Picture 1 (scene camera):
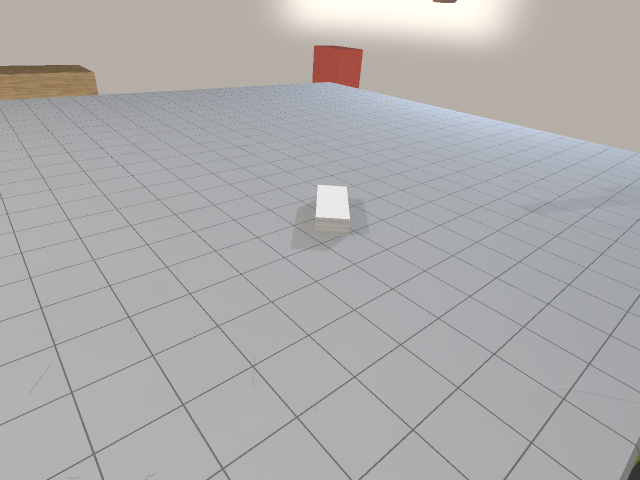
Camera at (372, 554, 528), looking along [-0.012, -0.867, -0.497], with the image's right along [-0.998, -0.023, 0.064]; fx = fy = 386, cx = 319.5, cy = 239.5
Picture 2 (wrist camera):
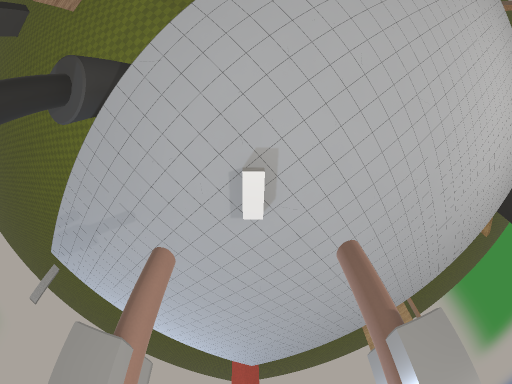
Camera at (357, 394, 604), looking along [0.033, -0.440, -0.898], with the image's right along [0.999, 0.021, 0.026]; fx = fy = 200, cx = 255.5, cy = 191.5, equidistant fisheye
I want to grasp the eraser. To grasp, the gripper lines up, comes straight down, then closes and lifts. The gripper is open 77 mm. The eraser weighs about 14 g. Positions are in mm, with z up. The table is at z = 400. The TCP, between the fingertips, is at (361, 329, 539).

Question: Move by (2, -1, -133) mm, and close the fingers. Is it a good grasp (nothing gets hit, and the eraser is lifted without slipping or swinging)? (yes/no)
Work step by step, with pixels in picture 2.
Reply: Open fingertips: (217, 166) and (290, 163)
Their height above the table: 5 mm
Way in: clear.
The fingers overlap it by 7 mm from their tips.
They only catch its edge, so the first finger pushes it aside.
Answer: no

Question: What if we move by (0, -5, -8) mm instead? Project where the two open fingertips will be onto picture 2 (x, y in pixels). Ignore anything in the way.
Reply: (181, 252) and (328, 247)

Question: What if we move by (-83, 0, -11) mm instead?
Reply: (75, 229) and (169, 235)

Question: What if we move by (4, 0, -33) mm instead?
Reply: (197, 219) and (324, 214)
